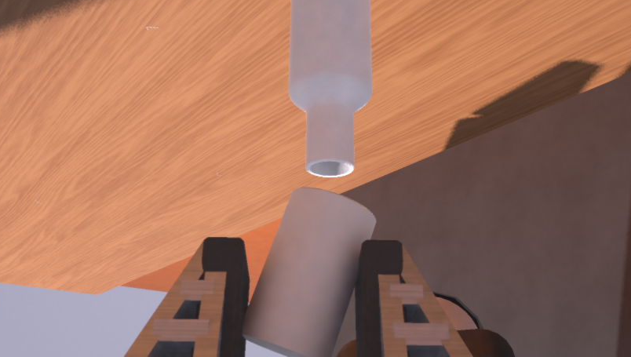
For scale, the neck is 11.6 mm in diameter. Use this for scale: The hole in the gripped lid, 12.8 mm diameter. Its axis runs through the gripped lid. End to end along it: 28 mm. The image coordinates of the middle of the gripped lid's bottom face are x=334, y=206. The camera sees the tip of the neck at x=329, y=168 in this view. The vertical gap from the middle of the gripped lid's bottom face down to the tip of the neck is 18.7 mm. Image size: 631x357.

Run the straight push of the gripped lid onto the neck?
Not yet. Swing the gripped lid's back end 18.6 deg to the right, pivoting on its leading end. Shift the gripped lid 1 mm to the left and 29 mm further from the camera. Then guide it straight on.
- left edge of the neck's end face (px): x=305, y=168
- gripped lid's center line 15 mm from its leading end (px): x=307, y=281
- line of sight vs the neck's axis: 68.7 deg
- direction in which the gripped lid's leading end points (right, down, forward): [0.33, -0.88, 0.33]
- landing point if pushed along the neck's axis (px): x=334, y=115
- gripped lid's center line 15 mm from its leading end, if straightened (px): x=333, y=286
